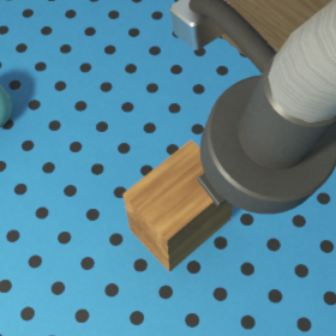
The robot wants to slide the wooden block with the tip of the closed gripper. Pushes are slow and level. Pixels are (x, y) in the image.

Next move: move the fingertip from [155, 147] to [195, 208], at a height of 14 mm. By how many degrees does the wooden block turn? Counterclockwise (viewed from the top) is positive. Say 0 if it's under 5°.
-32
